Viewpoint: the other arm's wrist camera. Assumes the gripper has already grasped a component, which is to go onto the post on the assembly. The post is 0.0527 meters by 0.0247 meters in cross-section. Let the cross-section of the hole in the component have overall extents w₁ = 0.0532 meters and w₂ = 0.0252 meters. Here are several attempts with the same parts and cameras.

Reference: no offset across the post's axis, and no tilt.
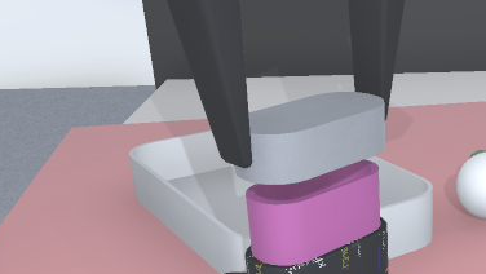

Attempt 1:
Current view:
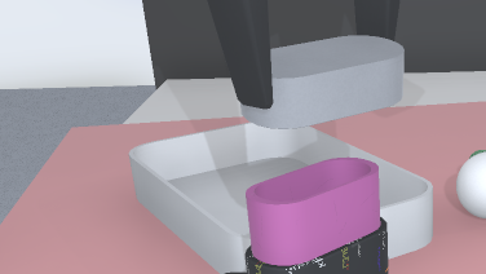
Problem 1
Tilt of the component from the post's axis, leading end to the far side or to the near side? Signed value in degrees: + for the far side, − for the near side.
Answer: 6
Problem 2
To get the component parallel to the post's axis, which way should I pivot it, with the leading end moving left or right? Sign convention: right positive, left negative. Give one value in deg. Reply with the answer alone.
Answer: 2
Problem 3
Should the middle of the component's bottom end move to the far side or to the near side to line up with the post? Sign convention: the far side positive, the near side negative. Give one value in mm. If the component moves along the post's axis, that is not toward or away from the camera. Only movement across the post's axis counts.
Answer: -4.9
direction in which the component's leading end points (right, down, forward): [-0.02, 0.84, 0.54]

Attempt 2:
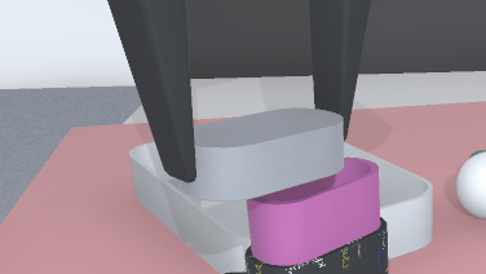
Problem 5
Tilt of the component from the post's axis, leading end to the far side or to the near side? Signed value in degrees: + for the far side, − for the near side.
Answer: -2
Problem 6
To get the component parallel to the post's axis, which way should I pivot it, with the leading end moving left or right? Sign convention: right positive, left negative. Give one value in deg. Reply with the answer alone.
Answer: 2
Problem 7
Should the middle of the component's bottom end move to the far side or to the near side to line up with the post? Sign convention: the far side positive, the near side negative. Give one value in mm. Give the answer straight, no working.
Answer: 14.2
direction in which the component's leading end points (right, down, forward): [-0.02, 0.91, 0.41]

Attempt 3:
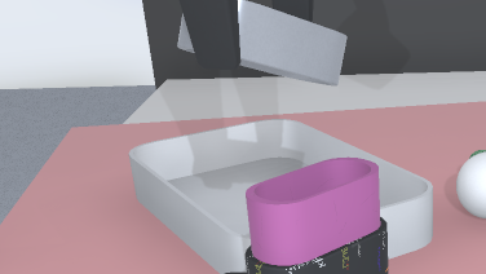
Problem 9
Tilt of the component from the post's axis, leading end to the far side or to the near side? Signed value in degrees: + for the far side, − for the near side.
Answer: -16
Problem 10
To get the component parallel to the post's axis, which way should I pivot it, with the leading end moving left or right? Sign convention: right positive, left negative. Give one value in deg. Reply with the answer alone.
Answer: 15
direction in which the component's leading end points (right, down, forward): [-0.20, 0.97, 0.16]

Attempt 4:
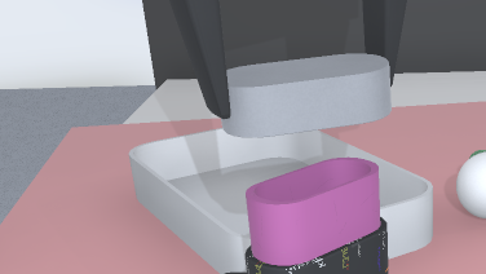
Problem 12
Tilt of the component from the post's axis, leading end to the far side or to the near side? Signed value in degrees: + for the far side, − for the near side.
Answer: 1
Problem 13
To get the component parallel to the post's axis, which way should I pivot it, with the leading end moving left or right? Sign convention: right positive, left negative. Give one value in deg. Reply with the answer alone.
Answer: -2
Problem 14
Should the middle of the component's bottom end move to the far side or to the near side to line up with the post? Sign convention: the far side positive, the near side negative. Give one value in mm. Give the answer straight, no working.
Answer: -4.3
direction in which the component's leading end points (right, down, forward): [0.05, 0.88, 0.47]

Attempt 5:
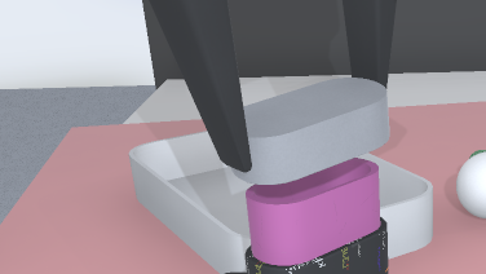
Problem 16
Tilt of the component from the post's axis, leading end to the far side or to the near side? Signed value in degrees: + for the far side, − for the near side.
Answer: 7
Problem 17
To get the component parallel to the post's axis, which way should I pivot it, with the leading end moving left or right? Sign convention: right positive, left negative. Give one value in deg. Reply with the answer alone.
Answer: -3
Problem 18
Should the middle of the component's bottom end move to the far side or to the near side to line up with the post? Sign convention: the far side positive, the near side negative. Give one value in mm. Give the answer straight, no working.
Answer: 0.0
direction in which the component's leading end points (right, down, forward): [0.06, 0.83, 0.55]

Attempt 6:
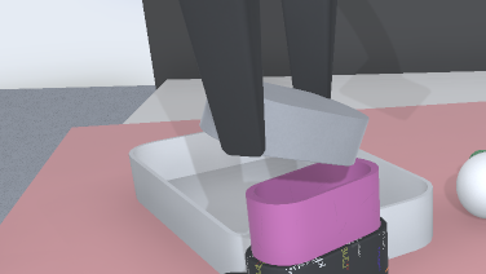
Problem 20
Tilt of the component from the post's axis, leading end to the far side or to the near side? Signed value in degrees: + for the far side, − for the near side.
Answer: -6
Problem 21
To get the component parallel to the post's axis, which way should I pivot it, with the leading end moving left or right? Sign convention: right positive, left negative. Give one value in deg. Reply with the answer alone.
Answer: 22
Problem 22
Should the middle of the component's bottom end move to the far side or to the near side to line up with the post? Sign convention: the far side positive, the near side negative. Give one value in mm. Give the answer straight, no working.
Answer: 9.1
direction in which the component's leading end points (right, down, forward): [-0.33, 0.90, 0.29]

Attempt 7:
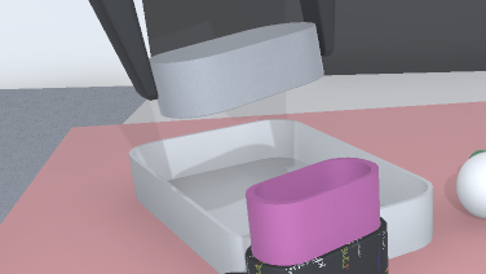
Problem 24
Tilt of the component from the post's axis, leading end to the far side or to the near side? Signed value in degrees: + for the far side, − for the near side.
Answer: -2
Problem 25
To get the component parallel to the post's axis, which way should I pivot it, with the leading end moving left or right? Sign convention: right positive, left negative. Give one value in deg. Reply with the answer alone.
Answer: -7
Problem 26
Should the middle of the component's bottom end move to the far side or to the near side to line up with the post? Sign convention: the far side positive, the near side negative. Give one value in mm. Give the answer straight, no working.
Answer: 1.8
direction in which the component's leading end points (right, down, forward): [0.14, 0.89, 0.42]
